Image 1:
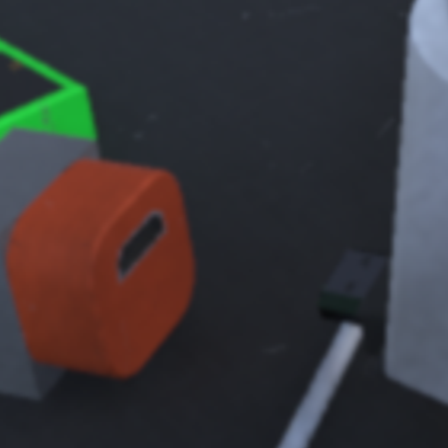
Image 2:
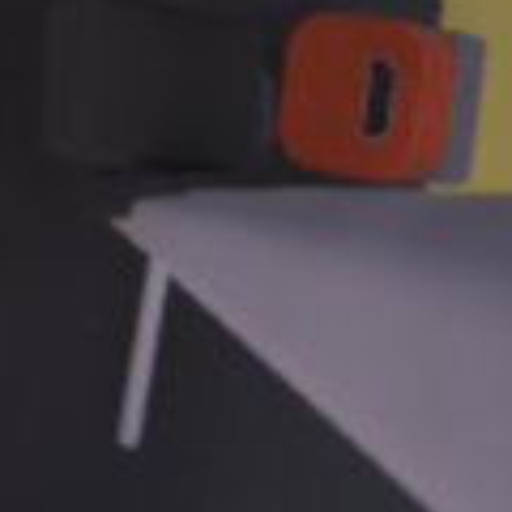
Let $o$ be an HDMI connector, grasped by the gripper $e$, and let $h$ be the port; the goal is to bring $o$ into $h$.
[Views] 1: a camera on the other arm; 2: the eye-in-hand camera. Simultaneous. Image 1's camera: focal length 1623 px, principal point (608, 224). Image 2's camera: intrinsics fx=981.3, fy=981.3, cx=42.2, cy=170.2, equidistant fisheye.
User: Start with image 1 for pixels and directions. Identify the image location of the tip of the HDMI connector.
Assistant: (336, 278)
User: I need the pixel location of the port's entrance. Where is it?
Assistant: (140, 242)
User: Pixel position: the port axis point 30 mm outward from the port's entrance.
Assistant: (307, 270)
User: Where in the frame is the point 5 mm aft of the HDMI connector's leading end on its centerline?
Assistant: (364, 284)
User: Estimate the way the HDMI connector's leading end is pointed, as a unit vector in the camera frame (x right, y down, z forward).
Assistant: [-0.95, -0.18, 0.27]
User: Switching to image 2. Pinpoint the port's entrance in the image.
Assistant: (379, 98)
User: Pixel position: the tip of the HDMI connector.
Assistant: (263, 110)
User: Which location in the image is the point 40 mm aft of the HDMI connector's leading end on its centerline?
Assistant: (96, 78)
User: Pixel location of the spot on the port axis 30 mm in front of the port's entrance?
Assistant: (297, 87)
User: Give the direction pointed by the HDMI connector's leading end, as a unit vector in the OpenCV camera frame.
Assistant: [0.70, 0.05, 0.71]
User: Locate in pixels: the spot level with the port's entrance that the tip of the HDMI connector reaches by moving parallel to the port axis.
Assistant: (356, 119)
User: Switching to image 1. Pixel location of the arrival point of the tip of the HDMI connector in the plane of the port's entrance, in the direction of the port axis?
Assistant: (157, 248)
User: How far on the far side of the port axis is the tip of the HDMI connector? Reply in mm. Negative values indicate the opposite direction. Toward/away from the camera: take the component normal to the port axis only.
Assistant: +6.0
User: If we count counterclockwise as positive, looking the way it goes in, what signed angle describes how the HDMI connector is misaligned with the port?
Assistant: 9°
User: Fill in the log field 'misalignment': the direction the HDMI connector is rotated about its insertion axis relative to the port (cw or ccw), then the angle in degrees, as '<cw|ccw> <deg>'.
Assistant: ccw 9
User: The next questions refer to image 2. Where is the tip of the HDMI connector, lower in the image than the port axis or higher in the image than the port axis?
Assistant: Lower
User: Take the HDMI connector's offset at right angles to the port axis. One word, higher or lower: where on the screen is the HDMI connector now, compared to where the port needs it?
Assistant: lower
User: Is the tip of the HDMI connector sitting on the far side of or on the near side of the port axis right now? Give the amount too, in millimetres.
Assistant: Far side, 4.3 mm
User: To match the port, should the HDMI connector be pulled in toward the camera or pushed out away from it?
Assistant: Pulled in
